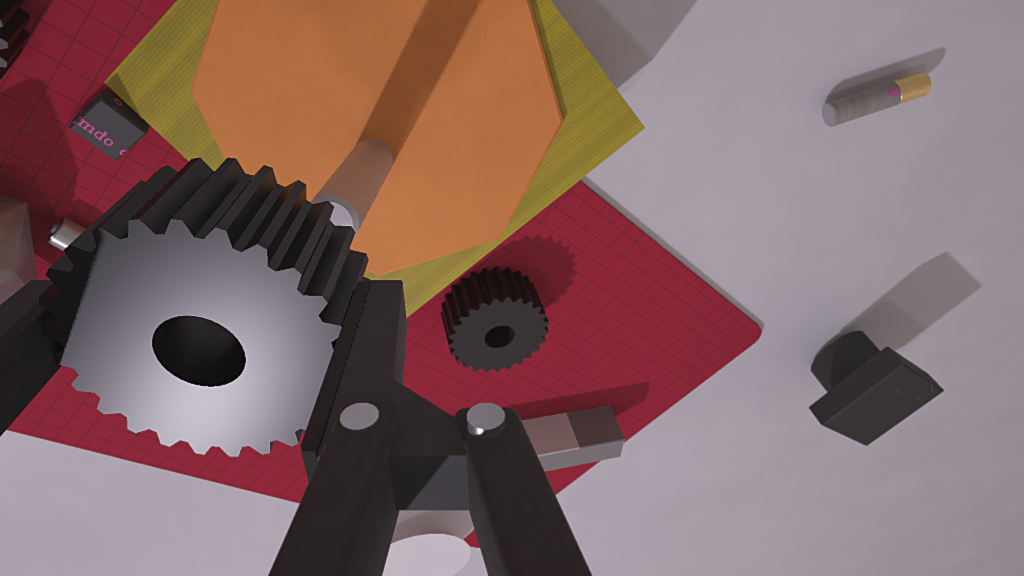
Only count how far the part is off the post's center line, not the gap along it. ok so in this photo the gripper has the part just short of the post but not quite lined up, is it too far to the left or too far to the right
too far to the left
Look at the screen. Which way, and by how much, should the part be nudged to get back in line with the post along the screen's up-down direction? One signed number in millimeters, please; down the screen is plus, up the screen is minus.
+5.5 mm
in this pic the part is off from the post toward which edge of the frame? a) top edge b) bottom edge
a
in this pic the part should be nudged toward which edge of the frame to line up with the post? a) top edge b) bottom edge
b
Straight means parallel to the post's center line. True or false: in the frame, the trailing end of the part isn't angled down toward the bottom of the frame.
False
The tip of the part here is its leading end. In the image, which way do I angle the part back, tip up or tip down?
Tip down
